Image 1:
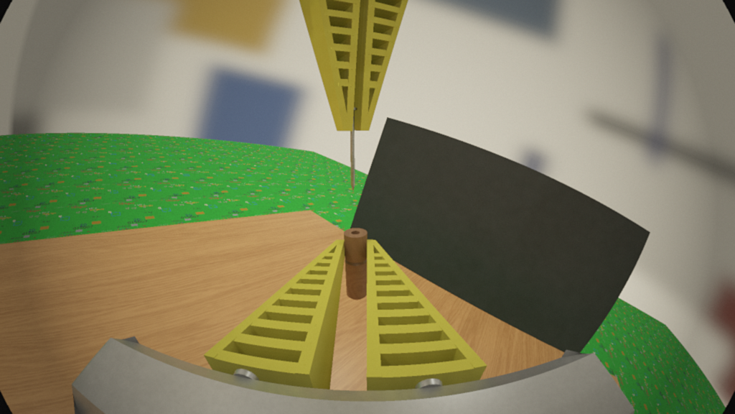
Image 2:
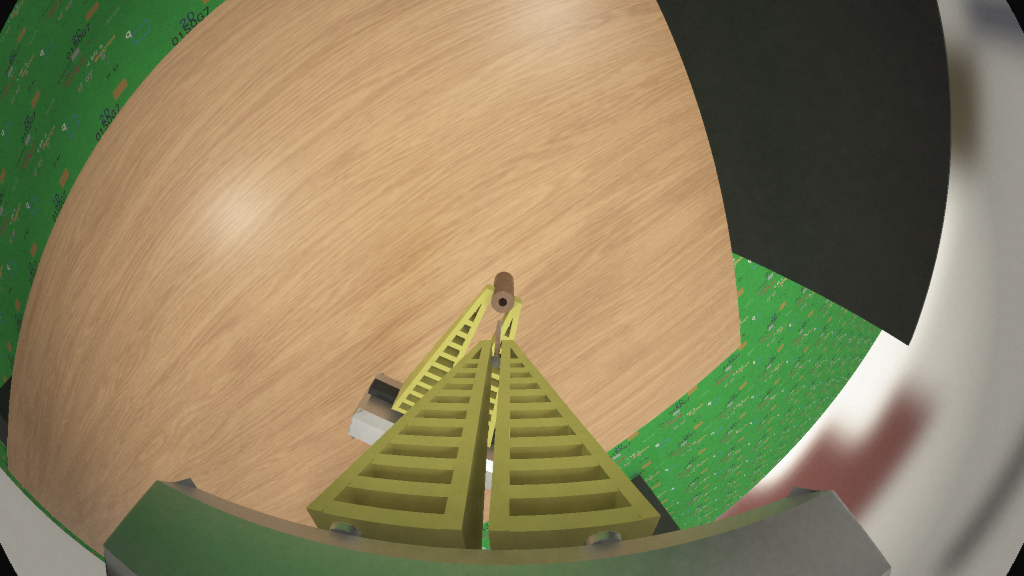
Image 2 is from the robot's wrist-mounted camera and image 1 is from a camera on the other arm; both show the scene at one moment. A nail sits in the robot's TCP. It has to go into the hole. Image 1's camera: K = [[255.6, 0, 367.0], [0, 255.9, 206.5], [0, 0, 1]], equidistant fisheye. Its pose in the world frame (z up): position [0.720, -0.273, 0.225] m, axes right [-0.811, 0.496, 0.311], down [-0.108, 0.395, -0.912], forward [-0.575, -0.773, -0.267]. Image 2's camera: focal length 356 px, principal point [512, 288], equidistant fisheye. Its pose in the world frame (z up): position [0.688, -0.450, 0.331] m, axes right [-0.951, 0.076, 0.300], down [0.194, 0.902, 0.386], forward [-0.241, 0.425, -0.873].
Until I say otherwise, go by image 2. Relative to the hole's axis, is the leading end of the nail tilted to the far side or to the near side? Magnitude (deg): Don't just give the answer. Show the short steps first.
If it were straight, the nail would be seen about 23° from end-on
It's seen about 23° from end-on
Its rear end leans 23 - 23 = 0°
Answer: 0 deg

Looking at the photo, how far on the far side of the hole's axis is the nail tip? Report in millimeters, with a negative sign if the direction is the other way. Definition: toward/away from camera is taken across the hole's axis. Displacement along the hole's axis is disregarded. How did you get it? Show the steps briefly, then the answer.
Image 2: leading end at [499, 319], hole at [502, 302]
Image 1: leading end at [353, 190], hole at [355, 232]
Let g be the gap along the axis, d the offset away from image 2's camera, and s the offset to the right in image 2
s ≈ -1.0 mm
In image 2 it looks 7.8 mm out along the axis: 0.34 g + 0.94 d + 0.01 s = 7.8
In image 1 it looks 19.3 mm out along the axis: 0.91 g - 0.39 d + 0.13 s = 19.3
Solving: g = 21.6 mm, d = 0.5 mm
Answer: 0.5
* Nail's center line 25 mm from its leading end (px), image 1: [352, 136]
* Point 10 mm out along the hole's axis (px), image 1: [355, 213]
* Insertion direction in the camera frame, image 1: [0.00, 0.95, 0.31]
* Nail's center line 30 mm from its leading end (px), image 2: [497, 351]
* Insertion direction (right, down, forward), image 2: [0.00, -0.30, 0.95]
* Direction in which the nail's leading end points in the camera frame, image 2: [0.00, -0.30, 0.95]
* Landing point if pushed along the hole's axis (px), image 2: [500, 303]
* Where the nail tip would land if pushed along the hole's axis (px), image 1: [353, 233]

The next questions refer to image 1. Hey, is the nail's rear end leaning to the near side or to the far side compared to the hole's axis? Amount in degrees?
0 deg
